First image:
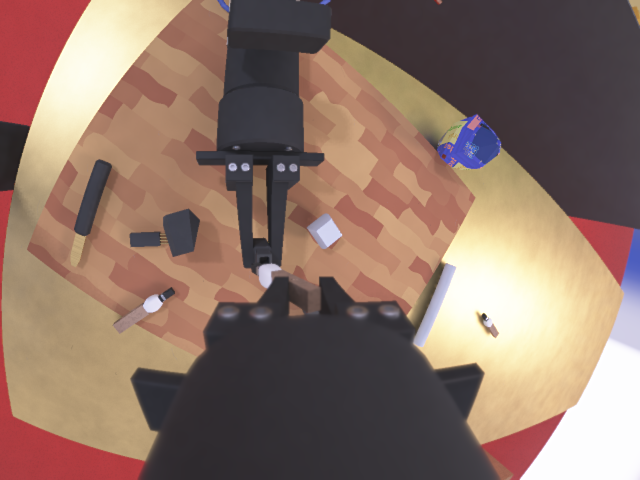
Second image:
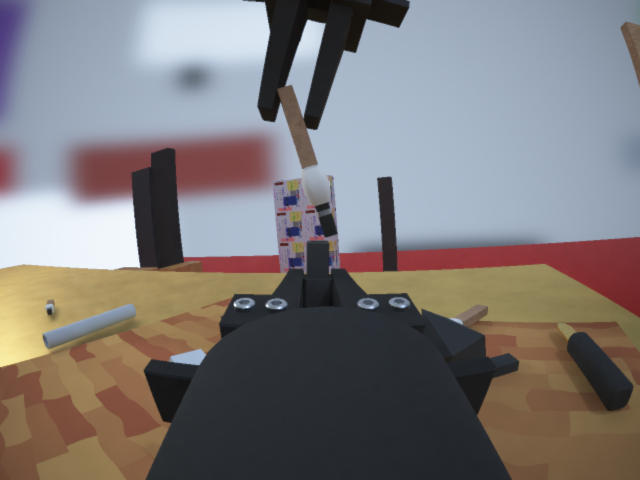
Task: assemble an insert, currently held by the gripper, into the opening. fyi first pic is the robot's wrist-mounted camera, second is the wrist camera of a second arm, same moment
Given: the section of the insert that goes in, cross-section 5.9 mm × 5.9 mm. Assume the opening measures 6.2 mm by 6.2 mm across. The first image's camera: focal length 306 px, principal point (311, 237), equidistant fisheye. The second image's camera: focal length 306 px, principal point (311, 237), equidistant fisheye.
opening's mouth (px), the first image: (264, 261)
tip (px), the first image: (255, 267)
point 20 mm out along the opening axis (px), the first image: (268, 271)
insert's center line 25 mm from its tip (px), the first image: (272, 277)
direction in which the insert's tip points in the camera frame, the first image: [-0.53, -0.12, 0.84]
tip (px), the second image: (331, 235)
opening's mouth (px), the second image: (317, 241)
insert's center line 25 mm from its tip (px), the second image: (313, 179)
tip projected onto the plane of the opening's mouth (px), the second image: (331, 240)
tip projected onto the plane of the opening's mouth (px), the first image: (255, 266)
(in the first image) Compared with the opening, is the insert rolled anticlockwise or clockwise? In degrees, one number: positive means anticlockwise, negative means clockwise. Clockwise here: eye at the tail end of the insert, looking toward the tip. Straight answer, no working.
1.2
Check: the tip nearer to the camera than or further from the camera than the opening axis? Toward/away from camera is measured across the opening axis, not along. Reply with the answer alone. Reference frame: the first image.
further
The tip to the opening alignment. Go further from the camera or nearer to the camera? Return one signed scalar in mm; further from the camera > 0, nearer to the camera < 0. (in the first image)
-1
